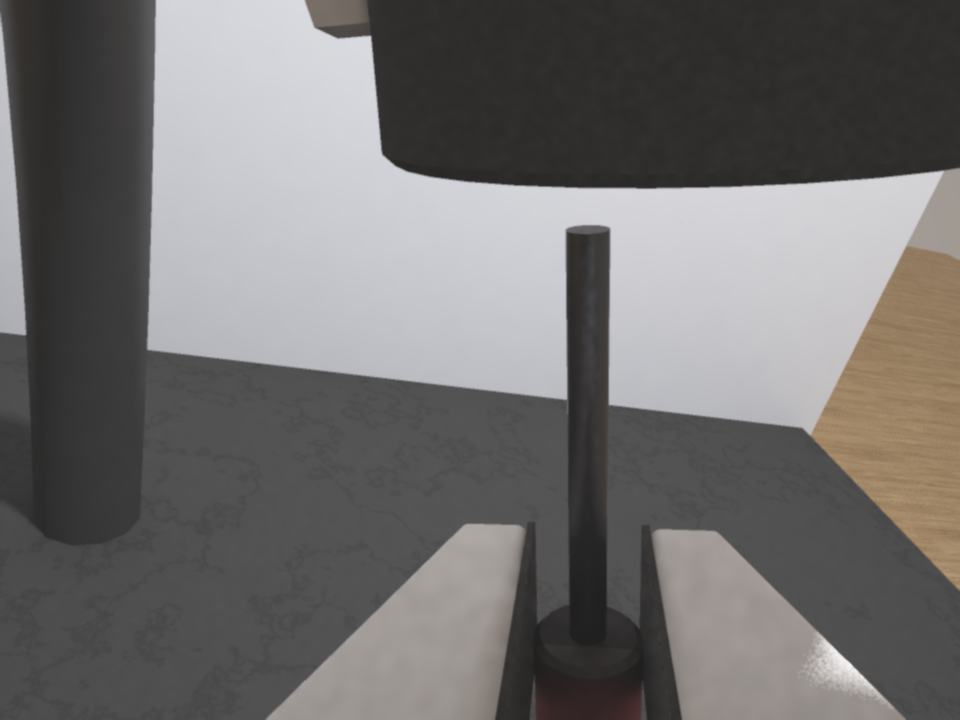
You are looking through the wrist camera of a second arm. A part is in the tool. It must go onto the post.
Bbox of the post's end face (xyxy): [565, 224, 610, 233]
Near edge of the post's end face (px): (586, 233)
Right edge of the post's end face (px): (610, 228)
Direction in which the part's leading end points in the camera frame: [0.05, 0.93, 0.36]
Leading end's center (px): (680, 143)

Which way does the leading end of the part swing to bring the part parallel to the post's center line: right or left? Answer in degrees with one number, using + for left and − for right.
0
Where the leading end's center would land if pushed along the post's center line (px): (677, 216)
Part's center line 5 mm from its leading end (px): (683, 68)

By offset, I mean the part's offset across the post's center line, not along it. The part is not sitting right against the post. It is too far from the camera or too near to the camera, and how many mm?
Too far from the camera, by 4.4 mm.
